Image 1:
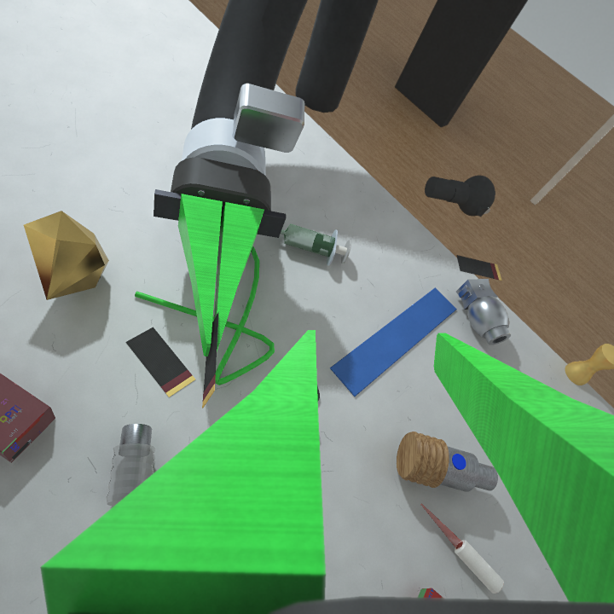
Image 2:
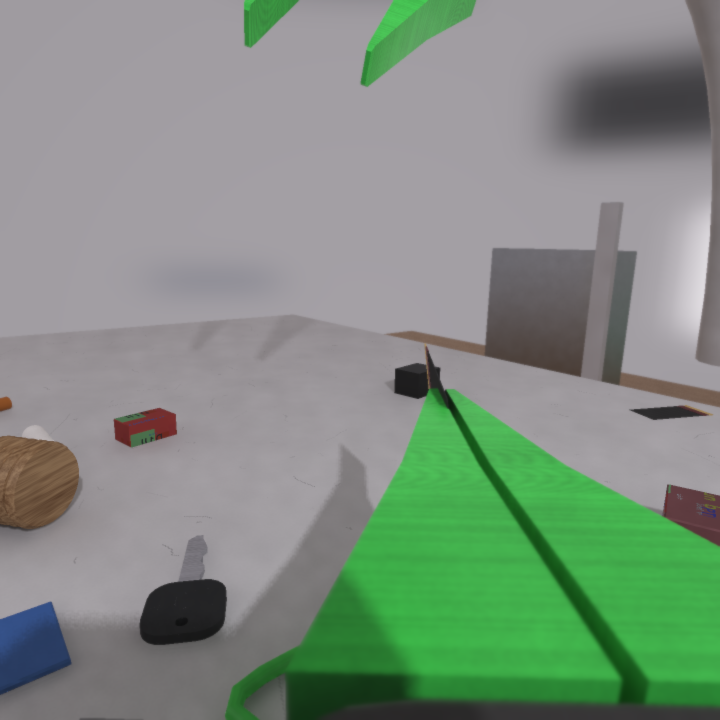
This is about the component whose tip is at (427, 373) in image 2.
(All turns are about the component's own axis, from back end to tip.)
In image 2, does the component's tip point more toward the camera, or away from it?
away
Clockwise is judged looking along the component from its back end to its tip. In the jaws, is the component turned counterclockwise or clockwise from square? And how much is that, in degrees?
8.7° counterclockwise
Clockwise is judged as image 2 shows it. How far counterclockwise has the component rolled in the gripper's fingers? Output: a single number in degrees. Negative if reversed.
8.7
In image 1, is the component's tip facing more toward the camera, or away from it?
toward
